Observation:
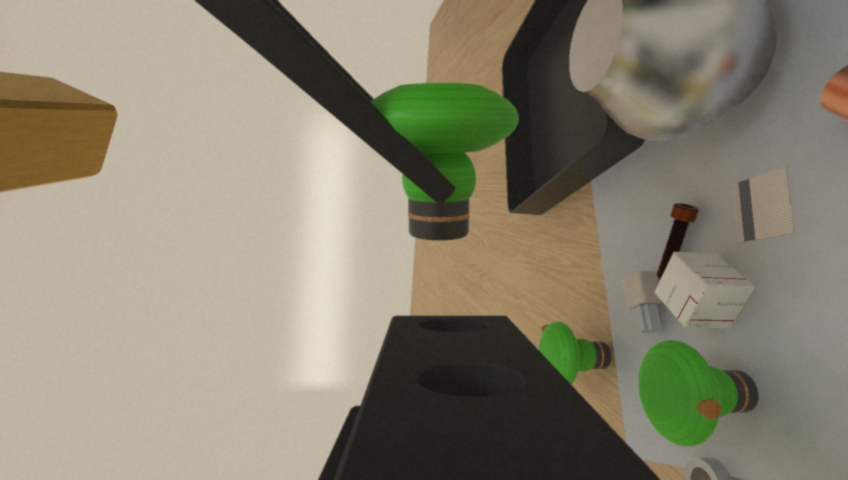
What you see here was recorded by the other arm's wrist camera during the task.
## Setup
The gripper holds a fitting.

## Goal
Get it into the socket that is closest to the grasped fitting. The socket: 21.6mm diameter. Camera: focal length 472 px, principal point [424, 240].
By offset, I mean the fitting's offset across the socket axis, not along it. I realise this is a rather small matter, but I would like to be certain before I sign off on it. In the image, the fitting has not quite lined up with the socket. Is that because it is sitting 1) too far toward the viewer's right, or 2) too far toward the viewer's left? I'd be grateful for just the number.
2
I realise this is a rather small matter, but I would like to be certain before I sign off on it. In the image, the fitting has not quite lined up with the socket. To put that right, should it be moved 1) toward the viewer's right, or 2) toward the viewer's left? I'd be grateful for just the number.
1
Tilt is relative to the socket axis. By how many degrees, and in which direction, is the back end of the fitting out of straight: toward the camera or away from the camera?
12°, toward the camera
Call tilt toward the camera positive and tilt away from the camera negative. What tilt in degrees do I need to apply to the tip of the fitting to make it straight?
+12°
